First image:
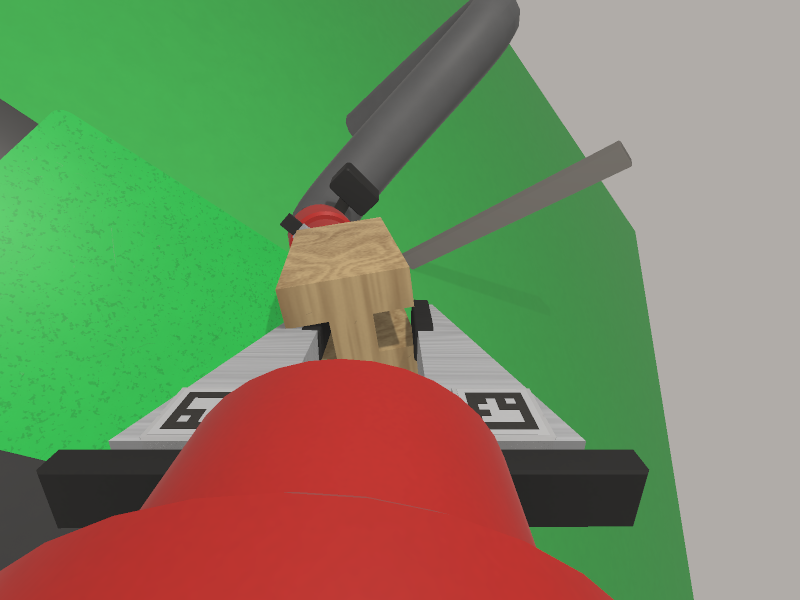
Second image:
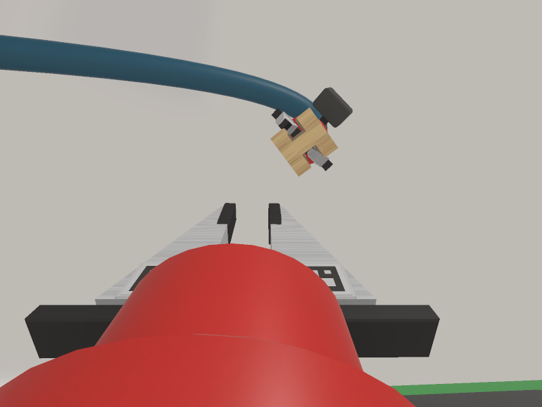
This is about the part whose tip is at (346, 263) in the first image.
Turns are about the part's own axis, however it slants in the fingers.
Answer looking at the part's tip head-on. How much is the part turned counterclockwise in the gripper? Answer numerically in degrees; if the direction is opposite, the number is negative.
-8
